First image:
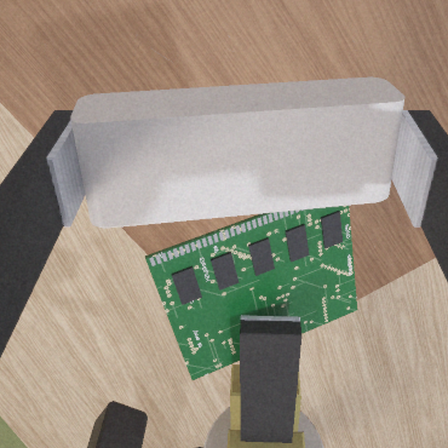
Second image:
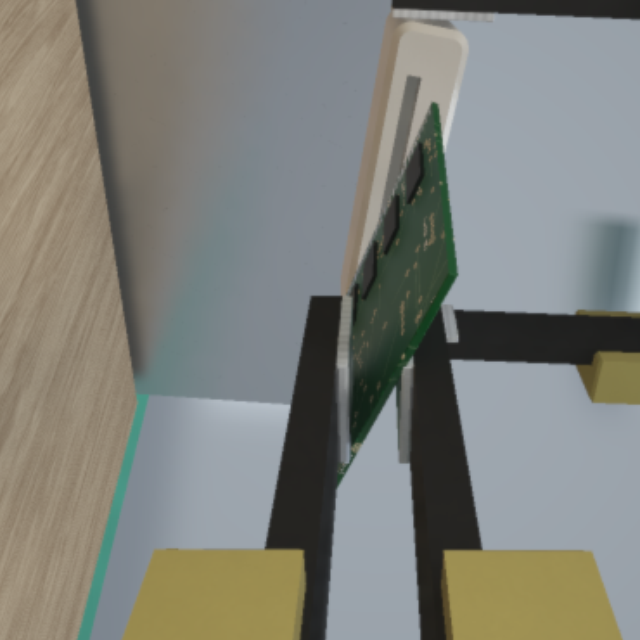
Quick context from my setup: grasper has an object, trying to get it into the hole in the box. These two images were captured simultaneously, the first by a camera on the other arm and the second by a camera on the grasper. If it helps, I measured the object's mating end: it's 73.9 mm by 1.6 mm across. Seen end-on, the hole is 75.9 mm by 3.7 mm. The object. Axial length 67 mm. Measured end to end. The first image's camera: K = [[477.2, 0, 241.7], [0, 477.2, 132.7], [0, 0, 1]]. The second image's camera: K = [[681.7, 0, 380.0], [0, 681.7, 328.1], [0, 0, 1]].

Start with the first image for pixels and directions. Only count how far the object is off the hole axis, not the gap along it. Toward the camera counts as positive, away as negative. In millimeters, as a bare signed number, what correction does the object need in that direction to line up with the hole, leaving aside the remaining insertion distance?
2.6
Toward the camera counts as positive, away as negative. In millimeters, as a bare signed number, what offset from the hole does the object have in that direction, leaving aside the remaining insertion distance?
-2.6
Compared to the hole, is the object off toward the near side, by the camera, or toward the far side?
Toward the far side, 2.6 mm.
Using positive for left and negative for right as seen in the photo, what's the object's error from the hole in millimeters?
+1.0 mm
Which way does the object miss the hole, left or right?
left
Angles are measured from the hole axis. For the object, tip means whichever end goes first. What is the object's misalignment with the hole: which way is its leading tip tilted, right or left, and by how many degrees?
Left, 10 degrees
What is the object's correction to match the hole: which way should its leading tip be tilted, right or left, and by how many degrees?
Right, 10 degrees
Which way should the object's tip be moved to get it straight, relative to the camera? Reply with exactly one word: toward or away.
away
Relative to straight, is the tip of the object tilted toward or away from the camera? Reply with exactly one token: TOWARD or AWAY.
TOWARD
